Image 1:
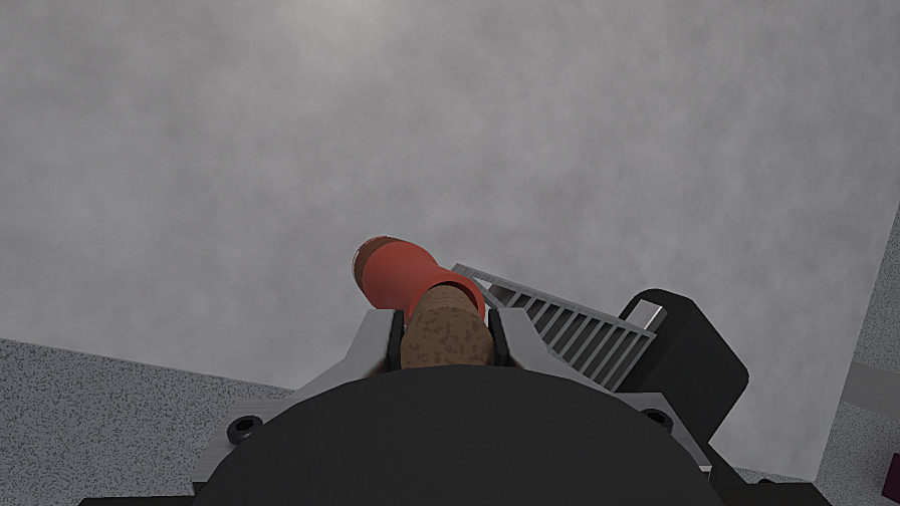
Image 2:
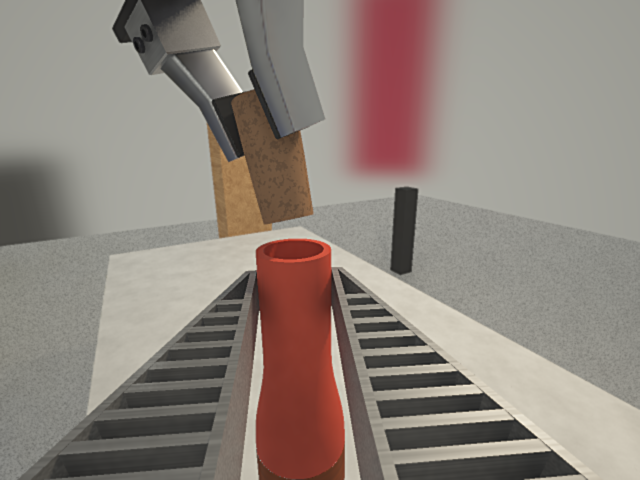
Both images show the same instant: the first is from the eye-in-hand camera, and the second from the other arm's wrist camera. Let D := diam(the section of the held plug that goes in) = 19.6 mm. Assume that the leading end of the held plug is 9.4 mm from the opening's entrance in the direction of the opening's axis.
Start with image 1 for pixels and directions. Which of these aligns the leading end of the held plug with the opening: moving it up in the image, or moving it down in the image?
down
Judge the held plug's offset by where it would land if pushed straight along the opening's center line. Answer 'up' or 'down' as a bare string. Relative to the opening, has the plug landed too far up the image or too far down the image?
up
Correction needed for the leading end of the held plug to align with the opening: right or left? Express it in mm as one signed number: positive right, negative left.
3.9
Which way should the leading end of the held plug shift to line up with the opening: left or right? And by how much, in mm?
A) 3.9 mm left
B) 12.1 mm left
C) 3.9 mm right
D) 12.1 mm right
C
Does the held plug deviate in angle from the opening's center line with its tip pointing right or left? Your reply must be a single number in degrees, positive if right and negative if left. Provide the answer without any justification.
15
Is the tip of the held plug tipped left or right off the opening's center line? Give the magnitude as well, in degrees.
right, 15°
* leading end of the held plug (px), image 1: (444, 314)
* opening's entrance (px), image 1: (448, 312)
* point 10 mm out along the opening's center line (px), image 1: (457, 319)
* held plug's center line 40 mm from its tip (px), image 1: (447, 353)
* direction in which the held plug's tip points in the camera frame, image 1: [-0.03, -0.09, 1.00]
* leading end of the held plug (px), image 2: (288, 219)
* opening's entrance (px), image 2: (293, 249)
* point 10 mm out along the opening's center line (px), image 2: (292, 220)
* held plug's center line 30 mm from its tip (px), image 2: (269, 131)
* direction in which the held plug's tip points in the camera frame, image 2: [0.20, 0.97, 0.10]
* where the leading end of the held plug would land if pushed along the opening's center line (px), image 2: (290, 245)
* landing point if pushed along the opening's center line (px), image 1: (436, 308)
